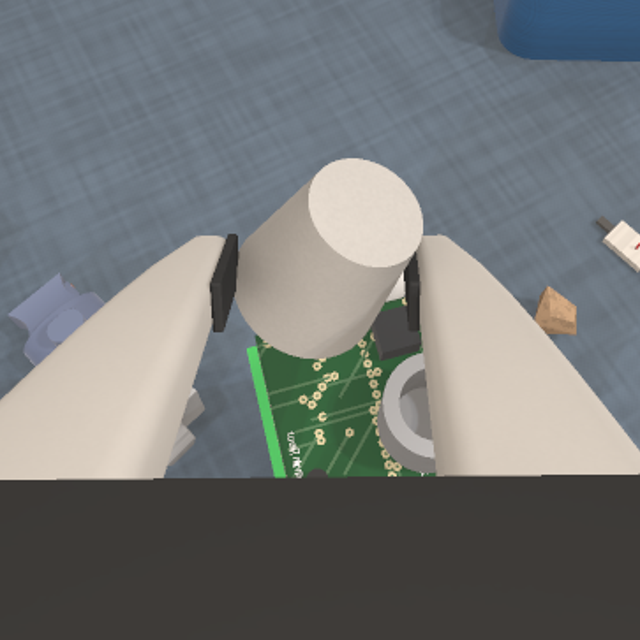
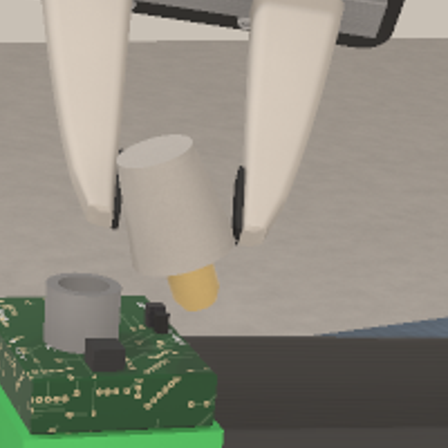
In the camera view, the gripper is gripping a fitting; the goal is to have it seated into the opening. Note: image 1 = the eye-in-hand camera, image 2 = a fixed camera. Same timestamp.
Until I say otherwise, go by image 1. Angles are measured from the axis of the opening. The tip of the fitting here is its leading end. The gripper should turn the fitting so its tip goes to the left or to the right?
So the tip goes to the right.
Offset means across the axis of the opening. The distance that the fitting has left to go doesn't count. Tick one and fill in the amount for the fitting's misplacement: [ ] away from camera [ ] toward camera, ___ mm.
Away from camera, 10.9 mm
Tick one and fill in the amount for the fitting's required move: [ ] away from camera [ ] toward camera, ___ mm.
Toward camera, 10.9 mm
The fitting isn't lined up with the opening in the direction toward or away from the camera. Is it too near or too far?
Too far
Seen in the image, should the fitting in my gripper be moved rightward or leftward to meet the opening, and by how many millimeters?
Rightward, 32.3 mm
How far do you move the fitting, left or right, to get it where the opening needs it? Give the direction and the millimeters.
32.3 mm right
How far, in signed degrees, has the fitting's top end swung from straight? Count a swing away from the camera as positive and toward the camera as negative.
+9°
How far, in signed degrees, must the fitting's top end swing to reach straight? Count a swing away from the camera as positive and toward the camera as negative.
-9°
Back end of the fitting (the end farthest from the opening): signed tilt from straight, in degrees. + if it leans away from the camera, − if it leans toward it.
9°
